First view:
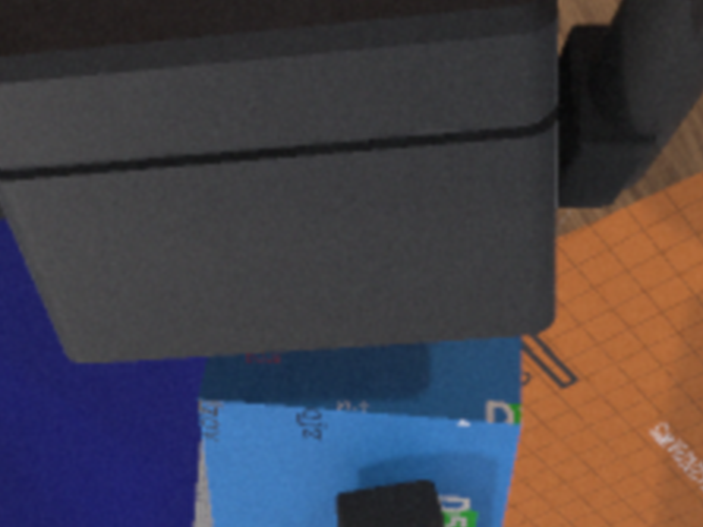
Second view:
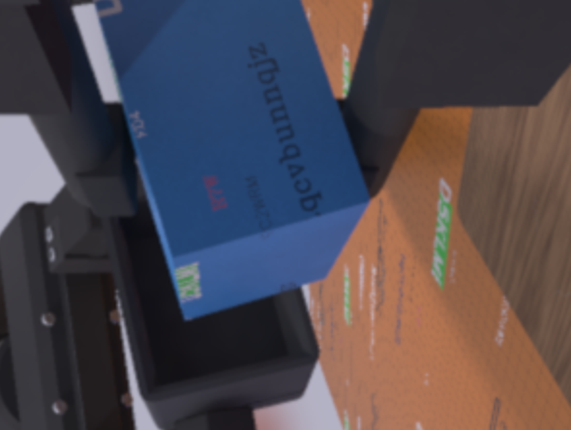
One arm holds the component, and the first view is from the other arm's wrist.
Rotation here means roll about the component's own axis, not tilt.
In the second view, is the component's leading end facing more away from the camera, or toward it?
Away
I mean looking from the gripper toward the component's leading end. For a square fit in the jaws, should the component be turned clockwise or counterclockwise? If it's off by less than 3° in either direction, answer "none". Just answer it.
Clockwise
